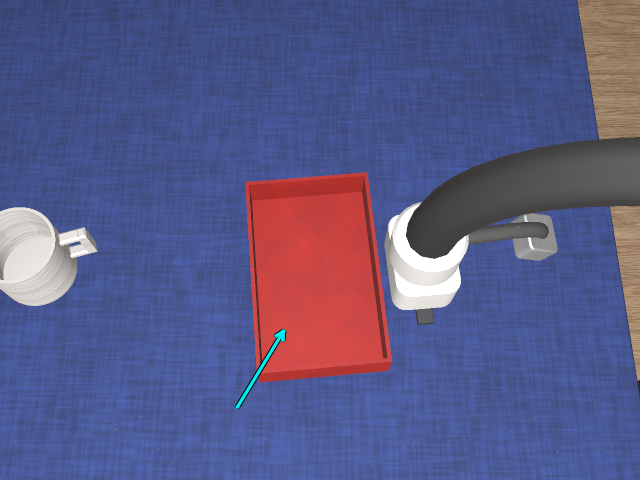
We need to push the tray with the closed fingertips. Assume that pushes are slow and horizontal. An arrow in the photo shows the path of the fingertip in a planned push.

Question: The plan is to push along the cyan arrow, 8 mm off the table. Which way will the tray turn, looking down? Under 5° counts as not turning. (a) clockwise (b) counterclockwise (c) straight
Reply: b
